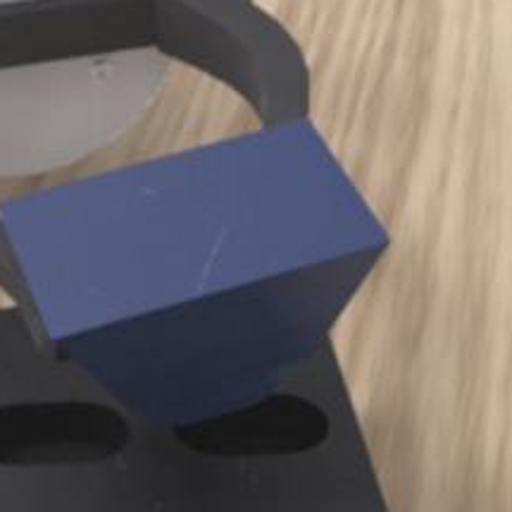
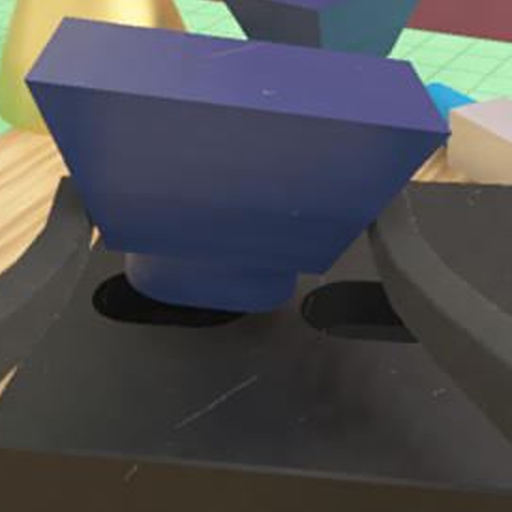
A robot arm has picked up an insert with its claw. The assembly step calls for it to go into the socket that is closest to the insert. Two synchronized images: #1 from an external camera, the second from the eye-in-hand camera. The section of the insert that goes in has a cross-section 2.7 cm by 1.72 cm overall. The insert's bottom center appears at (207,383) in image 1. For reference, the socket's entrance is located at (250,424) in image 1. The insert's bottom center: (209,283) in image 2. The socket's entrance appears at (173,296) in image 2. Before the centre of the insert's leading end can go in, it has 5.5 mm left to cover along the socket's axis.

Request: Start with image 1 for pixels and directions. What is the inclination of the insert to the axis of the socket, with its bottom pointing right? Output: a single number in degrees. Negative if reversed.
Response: 7
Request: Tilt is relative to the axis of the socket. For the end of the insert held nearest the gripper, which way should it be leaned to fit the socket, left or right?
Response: right
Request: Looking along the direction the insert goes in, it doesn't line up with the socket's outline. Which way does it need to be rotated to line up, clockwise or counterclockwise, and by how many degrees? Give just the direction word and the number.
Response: clockwise 11
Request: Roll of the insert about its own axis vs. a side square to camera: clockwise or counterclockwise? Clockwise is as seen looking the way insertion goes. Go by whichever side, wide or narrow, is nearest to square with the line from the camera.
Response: Counterclockwise
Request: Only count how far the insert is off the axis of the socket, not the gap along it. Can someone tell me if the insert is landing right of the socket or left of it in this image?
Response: It's landing left of it.
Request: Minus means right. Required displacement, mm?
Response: -8 mm
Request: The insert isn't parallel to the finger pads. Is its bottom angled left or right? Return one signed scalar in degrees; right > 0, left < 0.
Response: 7
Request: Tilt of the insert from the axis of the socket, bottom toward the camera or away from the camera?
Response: Away
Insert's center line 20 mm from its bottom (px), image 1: (196,292)
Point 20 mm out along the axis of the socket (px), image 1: (257,324)
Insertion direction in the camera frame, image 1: [-0.05, 0.93, 0.36]
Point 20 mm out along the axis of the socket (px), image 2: (165,186)
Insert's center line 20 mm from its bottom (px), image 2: (226,165)
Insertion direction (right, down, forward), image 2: [0.04, 0.91, 0.42]
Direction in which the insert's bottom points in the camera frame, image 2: [-0.13, 0.93, 0.34]
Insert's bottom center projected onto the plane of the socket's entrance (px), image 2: (211,313)
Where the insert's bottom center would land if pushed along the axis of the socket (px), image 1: (205,410)
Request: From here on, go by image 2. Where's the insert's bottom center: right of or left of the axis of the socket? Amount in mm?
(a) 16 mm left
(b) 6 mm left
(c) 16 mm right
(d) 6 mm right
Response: d
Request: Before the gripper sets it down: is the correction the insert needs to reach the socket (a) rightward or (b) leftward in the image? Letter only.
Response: b
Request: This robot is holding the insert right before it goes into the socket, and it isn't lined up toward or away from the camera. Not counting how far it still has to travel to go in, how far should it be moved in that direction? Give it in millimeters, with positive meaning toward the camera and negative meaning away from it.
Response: -6 mm
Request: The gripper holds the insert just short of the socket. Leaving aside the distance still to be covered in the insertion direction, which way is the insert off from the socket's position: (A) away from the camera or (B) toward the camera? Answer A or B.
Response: B
